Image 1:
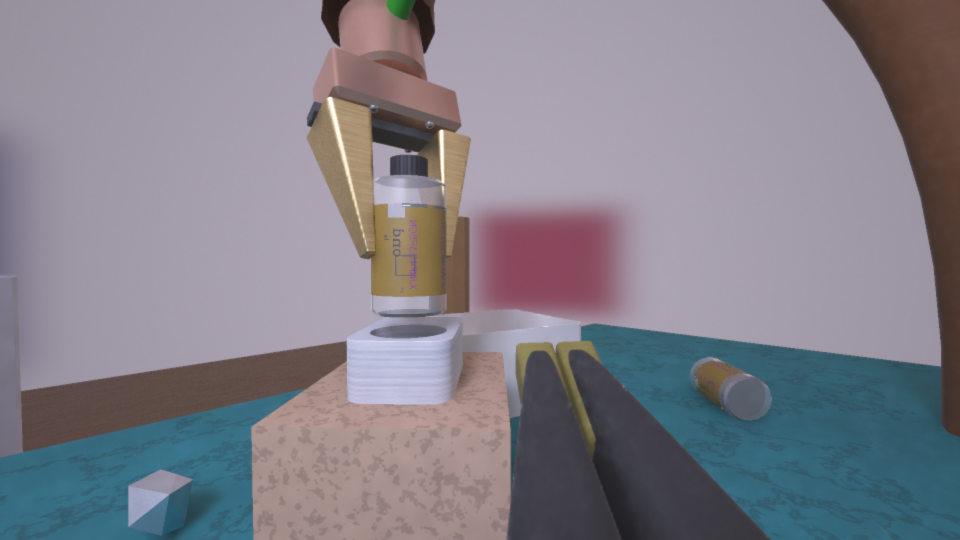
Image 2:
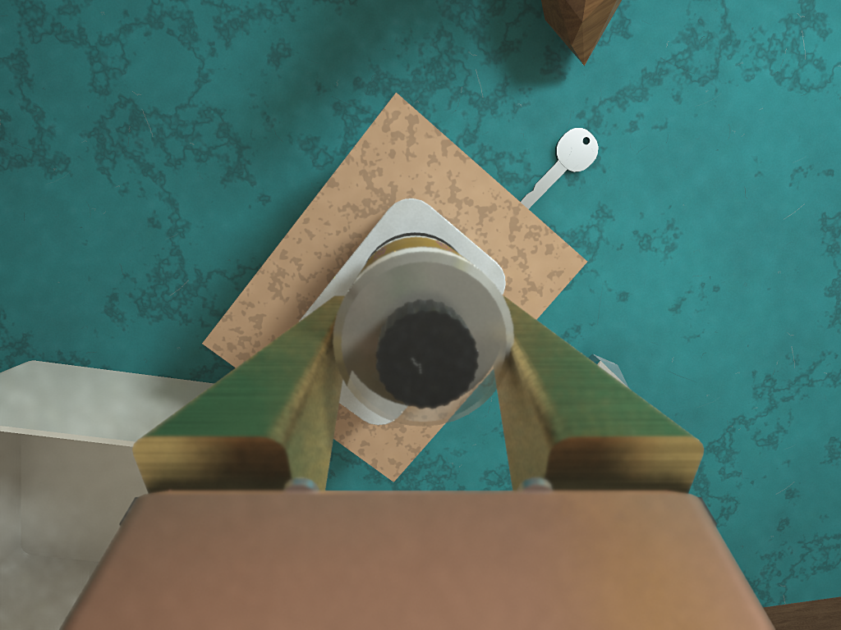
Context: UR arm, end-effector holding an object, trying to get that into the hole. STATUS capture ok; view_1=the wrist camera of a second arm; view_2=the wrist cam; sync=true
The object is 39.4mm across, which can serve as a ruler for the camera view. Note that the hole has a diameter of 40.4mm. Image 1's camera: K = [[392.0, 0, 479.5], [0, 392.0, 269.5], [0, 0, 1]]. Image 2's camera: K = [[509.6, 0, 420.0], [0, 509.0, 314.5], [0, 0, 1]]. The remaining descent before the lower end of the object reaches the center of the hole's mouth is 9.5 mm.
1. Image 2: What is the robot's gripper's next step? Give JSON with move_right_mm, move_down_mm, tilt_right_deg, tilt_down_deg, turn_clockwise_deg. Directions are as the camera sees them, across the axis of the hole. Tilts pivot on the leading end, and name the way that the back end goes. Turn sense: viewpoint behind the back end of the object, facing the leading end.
{"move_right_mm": 0.3, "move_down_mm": -0.1, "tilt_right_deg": 0, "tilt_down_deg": 0, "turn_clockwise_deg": 0}
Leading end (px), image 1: (409, 312)
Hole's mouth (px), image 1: (409, 330)
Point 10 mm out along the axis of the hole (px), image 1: (408, 312)
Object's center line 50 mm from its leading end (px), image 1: (409, 218)
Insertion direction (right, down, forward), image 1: [0.00, 1.00, 0.03]
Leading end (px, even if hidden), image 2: (415, 292)
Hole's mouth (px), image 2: (415, 288)
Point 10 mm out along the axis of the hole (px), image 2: (416, 292)
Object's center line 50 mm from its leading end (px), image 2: (420, 324)
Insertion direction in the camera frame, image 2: [-0.04, -0.20, 0.98]
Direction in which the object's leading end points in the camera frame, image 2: [-0.04, -0.20, 0.98]
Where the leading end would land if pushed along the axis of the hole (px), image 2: (414, 288)
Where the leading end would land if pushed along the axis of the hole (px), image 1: (409, 330)
